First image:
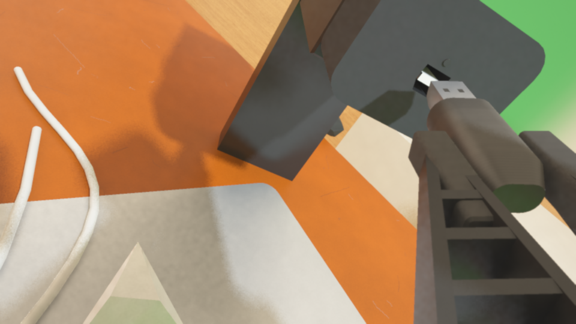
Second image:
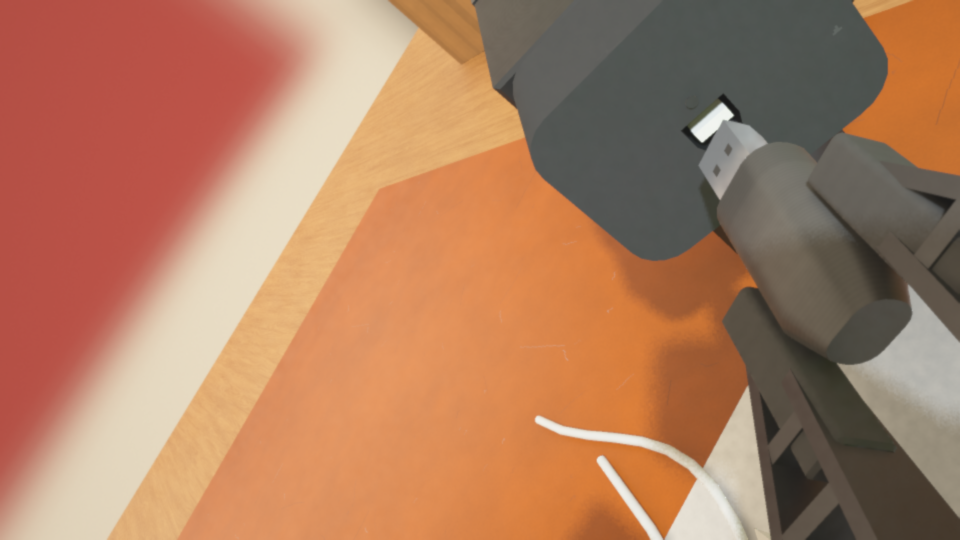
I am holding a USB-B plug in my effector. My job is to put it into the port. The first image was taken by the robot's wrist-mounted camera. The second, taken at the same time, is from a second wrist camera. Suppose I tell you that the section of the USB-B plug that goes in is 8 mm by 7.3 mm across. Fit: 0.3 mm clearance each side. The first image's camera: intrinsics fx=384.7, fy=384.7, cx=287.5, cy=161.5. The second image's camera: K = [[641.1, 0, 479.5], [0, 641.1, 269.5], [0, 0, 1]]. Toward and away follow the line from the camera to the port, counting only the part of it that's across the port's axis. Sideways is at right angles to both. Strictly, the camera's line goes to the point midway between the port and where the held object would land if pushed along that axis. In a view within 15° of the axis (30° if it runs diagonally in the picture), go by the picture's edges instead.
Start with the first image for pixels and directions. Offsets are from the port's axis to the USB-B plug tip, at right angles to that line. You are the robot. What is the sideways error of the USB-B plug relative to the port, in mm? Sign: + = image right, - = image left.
+0.8 mm
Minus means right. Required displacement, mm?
0.8 mm
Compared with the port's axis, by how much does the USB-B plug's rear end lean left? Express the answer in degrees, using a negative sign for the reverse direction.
1
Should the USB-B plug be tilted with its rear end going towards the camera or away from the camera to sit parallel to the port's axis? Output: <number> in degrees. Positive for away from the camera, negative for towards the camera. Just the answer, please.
2
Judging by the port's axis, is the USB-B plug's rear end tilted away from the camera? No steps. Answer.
no
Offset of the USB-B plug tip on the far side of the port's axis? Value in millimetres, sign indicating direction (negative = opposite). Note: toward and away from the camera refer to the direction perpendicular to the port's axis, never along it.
-0.4
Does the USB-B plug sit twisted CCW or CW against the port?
It sits twisted 28° CCW.
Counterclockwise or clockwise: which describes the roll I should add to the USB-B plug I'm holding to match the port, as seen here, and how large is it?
Clockwise, 28°.
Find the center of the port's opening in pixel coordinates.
(429, 82)
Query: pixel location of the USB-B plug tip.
(442, 93)
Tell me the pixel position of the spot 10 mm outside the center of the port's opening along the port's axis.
(442, 99)
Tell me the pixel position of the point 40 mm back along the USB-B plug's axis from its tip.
(513, 195)
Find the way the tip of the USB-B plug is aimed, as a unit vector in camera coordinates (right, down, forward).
[0.01, -0.59, 0.81]
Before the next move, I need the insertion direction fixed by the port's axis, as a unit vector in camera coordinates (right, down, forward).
[-0.03, -0.60, 0.80]
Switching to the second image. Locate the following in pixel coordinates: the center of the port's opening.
(715, 126)
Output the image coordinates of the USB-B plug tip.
(731, 147)
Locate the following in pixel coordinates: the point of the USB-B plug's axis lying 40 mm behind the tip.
(863, 327)
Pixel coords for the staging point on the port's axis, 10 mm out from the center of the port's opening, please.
(739, 153)
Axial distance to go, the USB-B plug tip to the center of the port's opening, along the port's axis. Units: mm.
8.6 mm
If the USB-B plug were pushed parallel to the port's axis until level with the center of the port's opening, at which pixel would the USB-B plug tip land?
(711, 124)
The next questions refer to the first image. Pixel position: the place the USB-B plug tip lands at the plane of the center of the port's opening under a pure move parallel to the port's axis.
(431, 79)
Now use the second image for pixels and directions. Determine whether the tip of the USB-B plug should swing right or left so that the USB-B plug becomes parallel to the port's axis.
left
